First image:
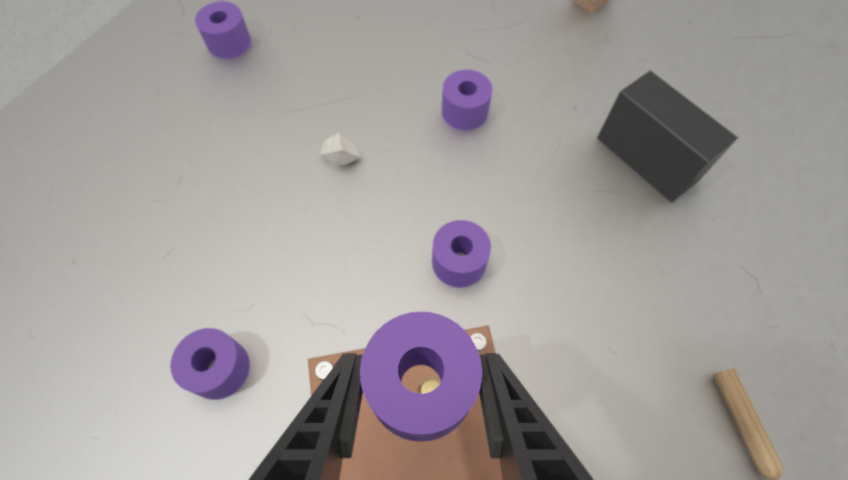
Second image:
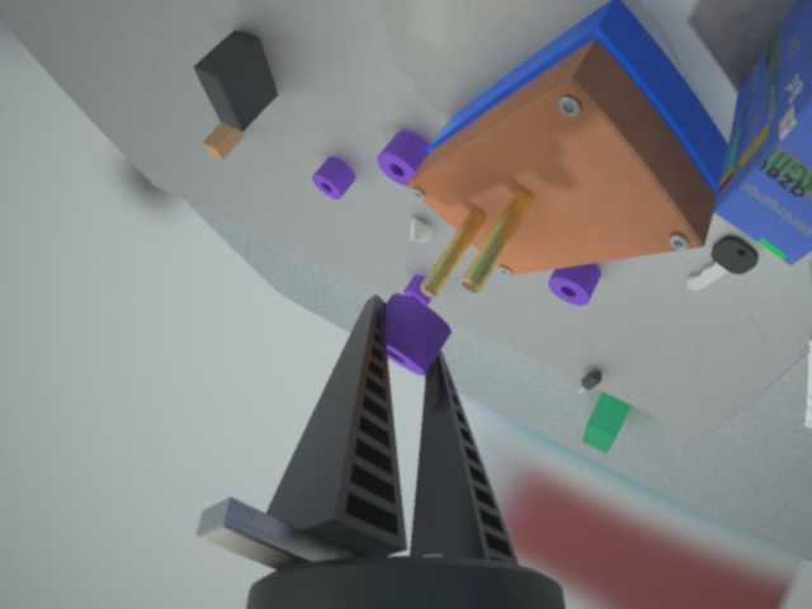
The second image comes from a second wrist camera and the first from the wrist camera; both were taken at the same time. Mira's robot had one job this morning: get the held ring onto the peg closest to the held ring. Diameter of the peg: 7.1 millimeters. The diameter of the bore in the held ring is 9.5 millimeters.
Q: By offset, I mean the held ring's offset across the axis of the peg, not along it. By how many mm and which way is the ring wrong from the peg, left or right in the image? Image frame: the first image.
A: 3 mm left
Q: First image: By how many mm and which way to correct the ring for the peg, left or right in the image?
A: 3 mm right
